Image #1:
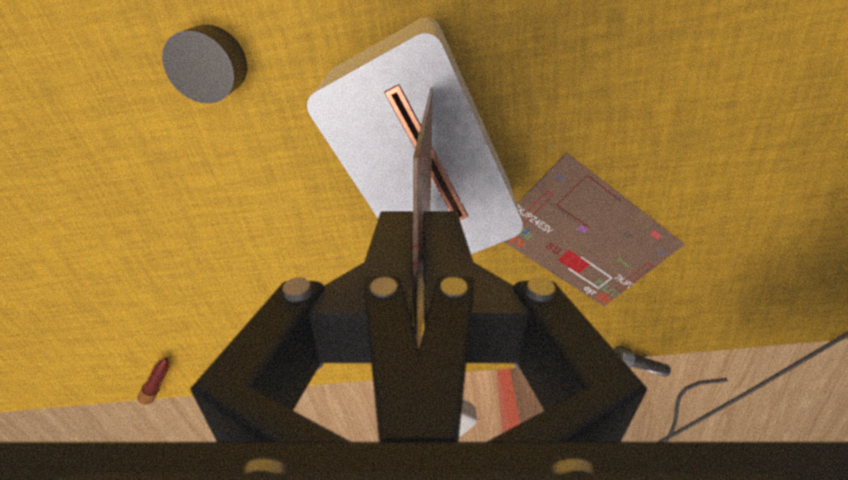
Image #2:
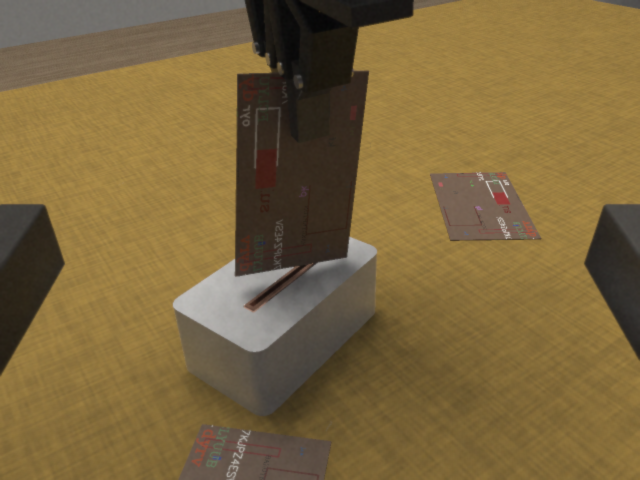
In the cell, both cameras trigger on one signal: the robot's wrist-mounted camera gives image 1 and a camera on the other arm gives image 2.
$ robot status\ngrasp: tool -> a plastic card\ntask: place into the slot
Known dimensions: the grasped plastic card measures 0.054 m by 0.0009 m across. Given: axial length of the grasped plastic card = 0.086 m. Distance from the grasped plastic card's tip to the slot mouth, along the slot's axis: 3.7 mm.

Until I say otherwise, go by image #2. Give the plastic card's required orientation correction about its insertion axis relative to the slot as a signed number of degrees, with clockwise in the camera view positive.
-27°

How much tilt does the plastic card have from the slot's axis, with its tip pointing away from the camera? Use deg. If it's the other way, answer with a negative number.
-4

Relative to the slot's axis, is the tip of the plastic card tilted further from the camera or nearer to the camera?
Nearer

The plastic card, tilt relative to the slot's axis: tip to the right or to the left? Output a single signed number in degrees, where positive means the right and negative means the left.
-6

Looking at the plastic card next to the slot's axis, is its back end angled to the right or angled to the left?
Right
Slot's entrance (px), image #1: x=429, y=160
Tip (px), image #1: x=430, y=164
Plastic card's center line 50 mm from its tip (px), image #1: x=423, y=219
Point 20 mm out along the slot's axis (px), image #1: x=429, y=184
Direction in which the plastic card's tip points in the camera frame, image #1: [0.06, -0.44, 0.90]
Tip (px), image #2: x=293, y=266
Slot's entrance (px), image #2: x=293, y=273
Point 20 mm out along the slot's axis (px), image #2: x=291, y=236
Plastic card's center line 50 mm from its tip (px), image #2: x=300, y=161
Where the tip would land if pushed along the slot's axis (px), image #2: x=293, y=273
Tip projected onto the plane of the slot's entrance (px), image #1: x=430, y=160

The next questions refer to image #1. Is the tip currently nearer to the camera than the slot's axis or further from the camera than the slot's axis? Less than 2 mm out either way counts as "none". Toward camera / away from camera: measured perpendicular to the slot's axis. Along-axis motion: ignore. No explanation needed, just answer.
none

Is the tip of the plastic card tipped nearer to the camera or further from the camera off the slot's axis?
Further

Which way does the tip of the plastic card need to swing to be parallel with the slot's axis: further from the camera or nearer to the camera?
Nearer
